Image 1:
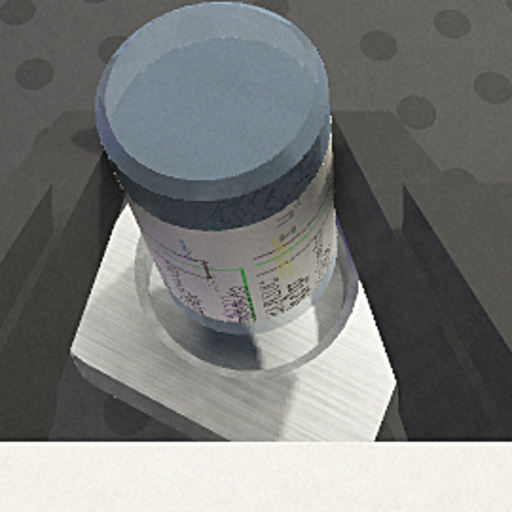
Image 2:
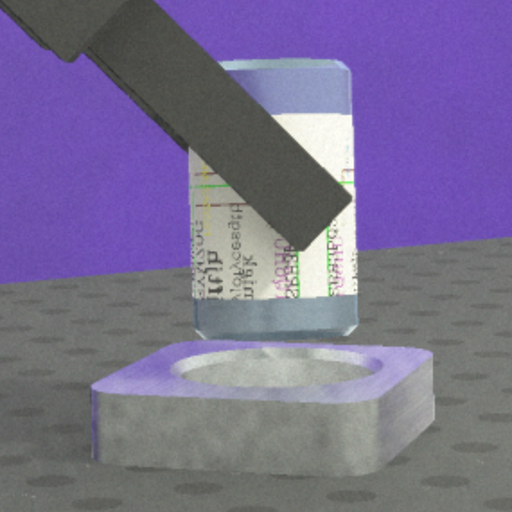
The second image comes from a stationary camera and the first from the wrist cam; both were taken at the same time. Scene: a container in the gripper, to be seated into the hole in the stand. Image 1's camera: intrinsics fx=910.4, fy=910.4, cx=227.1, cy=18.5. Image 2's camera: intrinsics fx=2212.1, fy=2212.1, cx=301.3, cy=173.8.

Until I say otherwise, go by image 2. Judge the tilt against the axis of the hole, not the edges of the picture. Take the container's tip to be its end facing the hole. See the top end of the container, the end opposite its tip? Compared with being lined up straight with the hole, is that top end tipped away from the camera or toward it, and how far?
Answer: Away from the camera, 7 degrees.
